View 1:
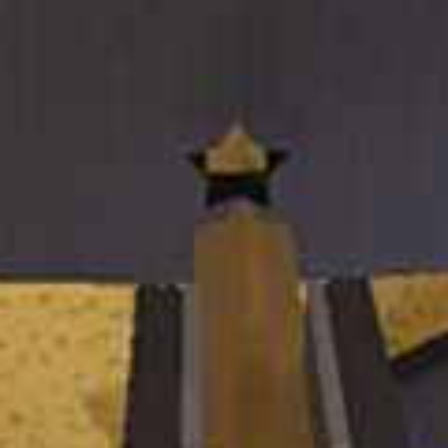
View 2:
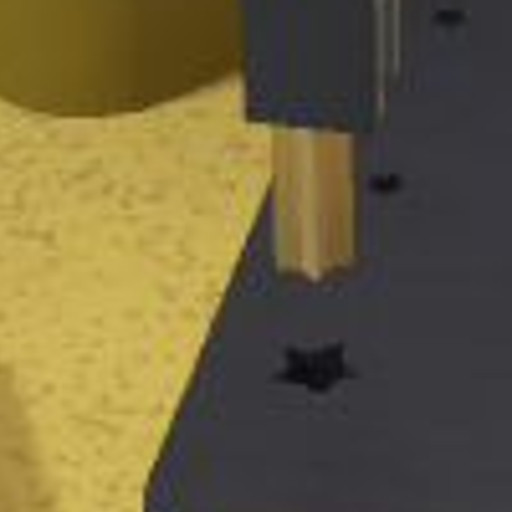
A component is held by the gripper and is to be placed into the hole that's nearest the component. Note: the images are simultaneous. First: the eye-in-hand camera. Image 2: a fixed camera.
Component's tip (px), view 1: (242, 239)
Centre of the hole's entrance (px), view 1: (237, 169)
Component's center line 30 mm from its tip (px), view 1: (254, 420)
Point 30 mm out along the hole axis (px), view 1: (247, 314)
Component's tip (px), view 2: (313, 258)
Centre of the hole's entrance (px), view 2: (316, 368)
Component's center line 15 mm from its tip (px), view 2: (310, 153)
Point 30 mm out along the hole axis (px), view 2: (310, 161)
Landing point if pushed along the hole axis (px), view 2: (316, 368)
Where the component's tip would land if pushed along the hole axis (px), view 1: (237, 169)
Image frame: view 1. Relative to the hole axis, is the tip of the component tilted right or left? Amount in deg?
0°
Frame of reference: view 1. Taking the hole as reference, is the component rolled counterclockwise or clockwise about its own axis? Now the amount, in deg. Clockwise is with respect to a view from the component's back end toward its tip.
0°
